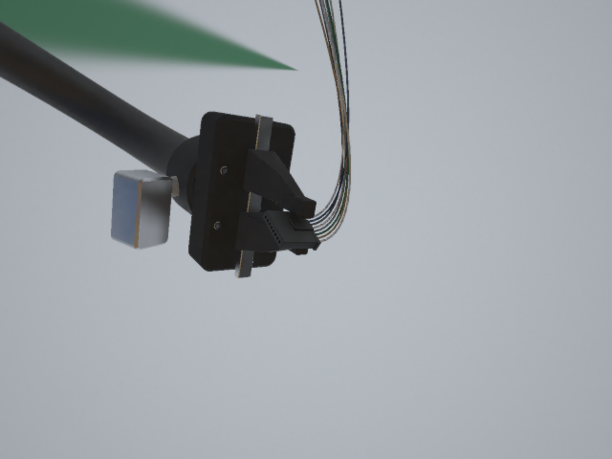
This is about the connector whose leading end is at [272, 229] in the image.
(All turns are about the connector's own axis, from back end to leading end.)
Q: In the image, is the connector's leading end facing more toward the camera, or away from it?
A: toward
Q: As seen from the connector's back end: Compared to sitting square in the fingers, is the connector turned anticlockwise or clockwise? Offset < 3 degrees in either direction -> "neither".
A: anticlockwise
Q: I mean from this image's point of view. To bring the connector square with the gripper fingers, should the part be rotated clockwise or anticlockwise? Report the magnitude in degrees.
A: 27 degrees anticlockwise
